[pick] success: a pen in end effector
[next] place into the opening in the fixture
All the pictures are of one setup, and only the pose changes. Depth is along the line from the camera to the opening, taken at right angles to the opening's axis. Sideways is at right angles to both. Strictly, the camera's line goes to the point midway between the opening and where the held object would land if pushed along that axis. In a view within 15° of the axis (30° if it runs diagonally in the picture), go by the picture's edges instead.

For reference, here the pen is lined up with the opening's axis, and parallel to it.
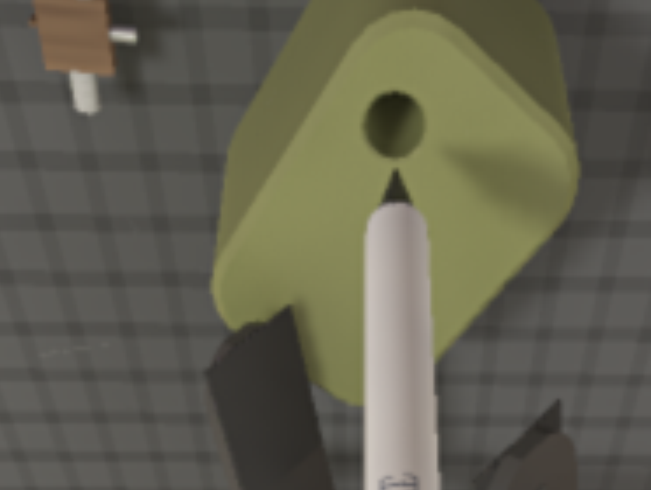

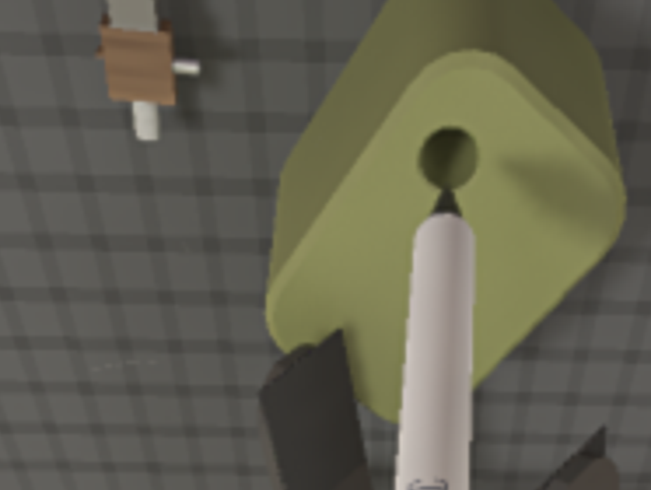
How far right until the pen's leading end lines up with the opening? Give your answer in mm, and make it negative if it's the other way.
0
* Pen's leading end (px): (447, 184)

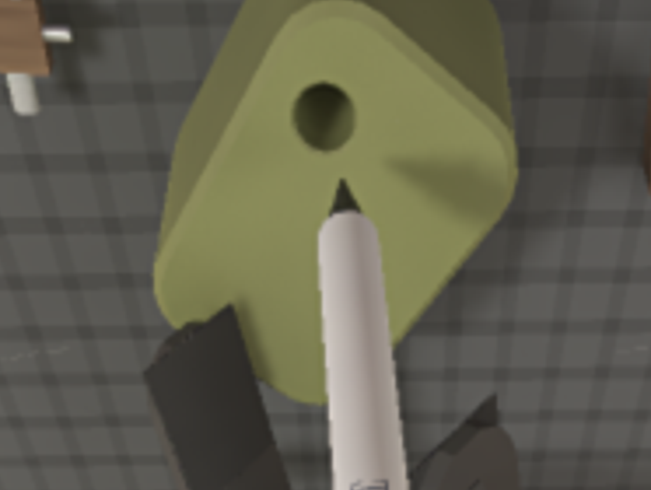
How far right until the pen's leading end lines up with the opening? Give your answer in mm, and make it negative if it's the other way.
-3
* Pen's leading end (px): (342, 181)

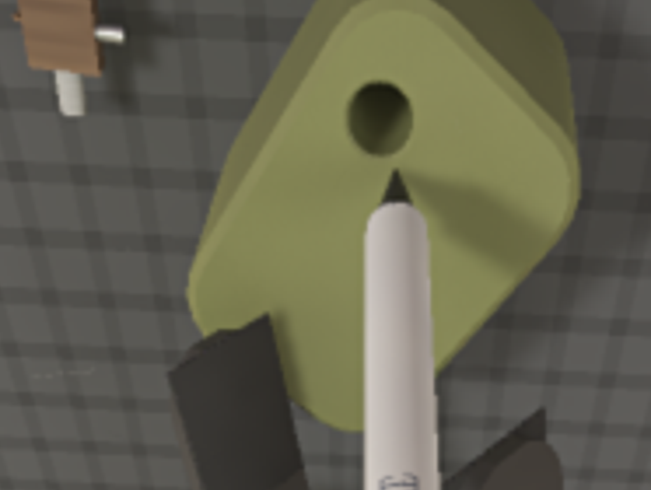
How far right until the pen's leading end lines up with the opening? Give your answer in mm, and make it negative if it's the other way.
-3
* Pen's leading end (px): (395, 171)

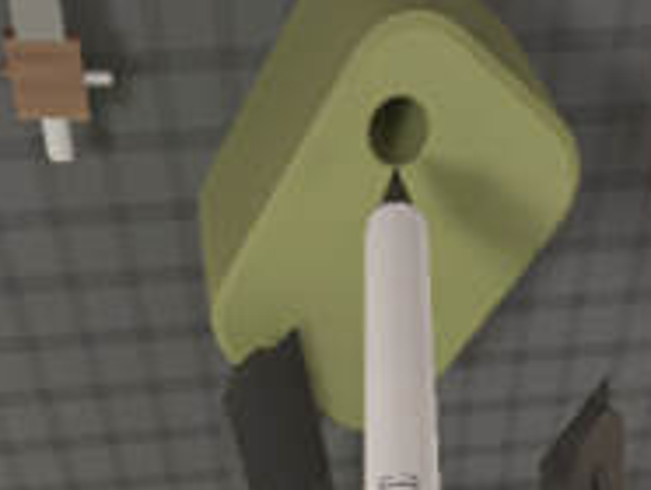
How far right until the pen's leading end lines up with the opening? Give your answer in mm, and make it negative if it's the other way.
3
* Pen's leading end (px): (395, 171)

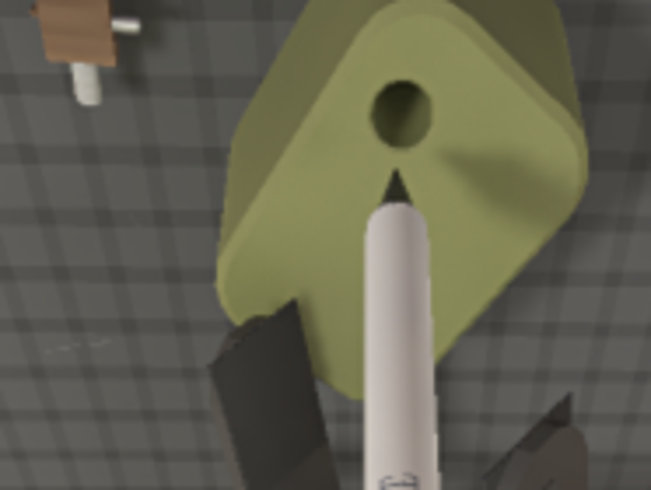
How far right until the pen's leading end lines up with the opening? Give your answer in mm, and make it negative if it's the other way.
1
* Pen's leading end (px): (395, 171)

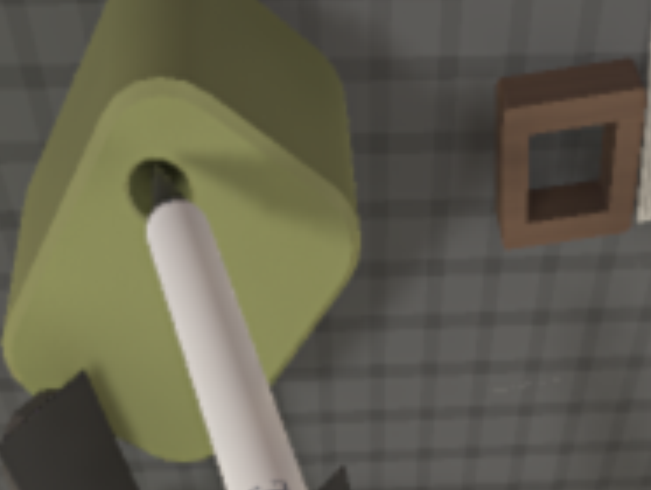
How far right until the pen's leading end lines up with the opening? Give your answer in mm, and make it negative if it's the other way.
1
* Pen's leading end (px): (156, 167)

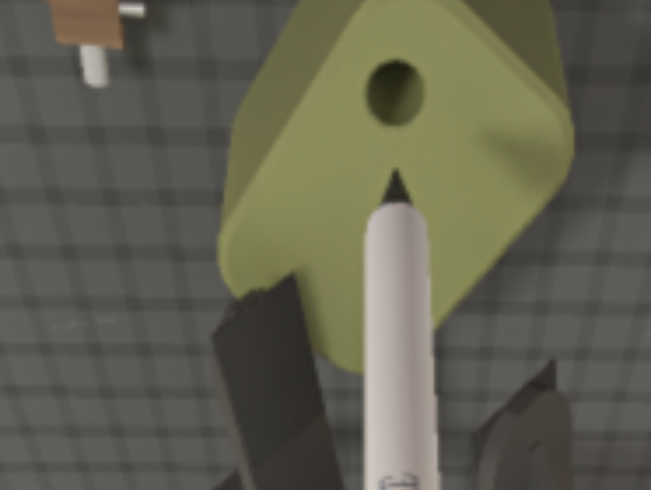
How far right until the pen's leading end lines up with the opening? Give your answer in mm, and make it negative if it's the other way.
0
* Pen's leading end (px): (395, 171)
